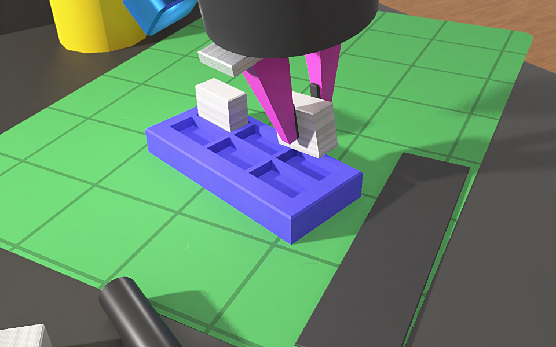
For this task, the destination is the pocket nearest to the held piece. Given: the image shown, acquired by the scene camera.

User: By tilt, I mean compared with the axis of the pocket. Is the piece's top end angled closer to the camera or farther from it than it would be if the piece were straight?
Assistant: It's angled farther from the camera.

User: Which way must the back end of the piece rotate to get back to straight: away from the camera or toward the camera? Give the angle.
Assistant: Toward the camera, 2°

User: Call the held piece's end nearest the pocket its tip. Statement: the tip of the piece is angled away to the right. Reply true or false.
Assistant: true

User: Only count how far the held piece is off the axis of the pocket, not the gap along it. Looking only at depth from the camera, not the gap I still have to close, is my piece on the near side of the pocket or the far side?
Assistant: It's on the far side.
